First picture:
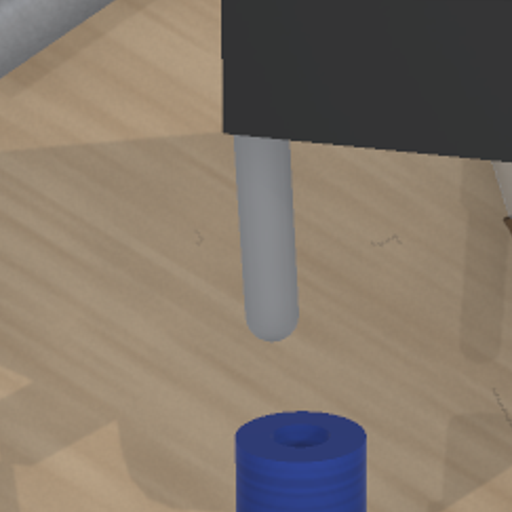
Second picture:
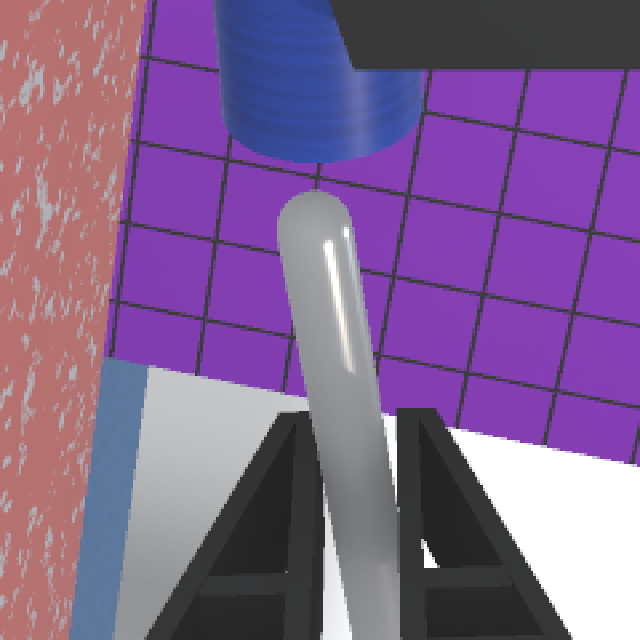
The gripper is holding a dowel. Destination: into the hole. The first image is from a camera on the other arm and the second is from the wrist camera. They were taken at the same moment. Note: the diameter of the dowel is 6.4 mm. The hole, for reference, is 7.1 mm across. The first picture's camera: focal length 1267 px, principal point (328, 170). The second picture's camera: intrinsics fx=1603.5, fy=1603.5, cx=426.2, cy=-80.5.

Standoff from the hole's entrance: 11.3 mm
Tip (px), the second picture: (309, 199)
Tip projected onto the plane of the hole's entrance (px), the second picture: (303, 83)
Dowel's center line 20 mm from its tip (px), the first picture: (263, 177)
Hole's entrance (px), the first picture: (300, 435)
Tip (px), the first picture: (273, 339)
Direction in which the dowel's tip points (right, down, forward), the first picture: [0.04, 0.96, 0.27]
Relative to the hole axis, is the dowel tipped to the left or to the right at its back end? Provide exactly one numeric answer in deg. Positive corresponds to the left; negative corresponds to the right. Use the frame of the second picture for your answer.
-5
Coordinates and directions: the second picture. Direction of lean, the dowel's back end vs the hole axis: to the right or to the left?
Right
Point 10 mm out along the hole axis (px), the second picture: (327, 211)
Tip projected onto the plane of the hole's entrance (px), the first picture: (274, 428)
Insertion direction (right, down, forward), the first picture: [0.00, 0.98, 0.18]
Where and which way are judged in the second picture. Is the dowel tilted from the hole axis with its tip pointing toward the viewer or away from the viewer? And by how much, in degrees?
Toward, 2 degrees
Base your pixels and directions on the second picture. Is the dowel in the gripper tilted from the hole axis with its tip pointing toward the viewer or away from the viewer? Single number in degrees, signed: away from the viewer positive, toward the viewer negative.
-2
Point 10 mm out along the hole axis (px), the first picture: (300, 355)
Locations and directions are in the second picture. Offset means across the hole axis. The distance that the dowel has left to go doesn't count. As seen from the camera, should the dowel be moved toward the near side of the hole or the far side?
near
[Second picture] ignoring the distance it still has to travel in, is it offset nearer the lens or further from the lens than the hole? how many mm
further from the lens, 3.5 mm
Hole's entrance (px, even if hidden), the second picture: (322, 105)
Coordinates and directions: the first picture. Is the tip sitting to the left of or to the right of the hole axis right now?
Left
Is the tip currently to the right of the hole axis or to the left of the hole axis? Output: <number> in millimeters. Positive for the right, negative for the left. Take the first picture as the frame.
-3.1
